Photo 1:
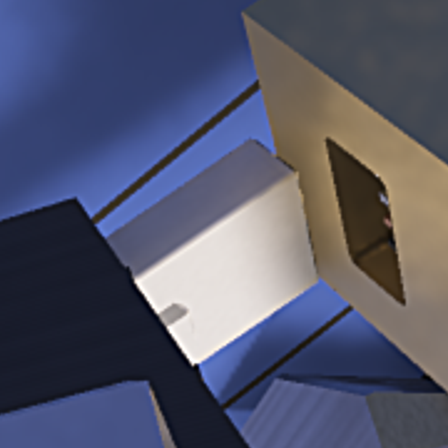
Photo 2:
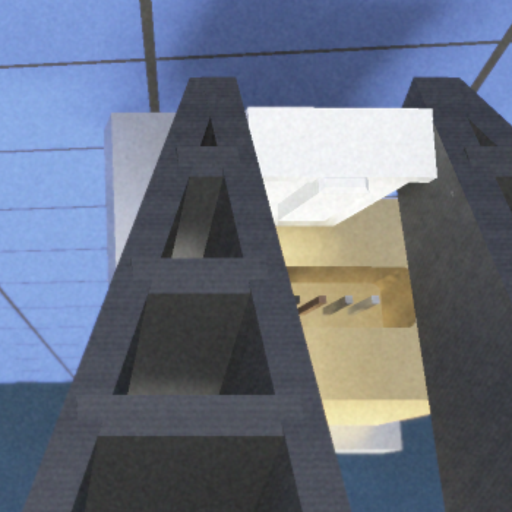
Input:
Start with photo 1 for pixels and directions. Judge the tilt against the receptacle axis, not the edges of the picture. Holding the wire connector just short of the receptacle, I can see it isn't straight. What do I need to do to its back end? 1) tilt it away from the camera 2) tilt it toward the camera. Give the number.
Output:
1
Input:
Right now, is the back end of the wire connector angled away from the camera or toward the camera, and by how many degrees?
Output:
Toward the camera, 2 degrees
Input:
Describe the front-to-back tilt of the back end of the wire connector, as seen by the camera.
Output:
Leaning toward the camera
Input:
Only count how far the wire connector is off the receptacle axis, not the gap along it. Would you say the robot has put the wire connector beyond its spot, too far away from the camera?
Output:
Yes
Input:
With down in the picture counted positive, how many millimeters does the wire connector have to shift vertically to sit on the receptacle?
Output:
4 mm
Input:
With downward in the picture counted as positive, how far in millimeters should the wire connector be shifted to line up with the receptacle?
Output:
+4 mm
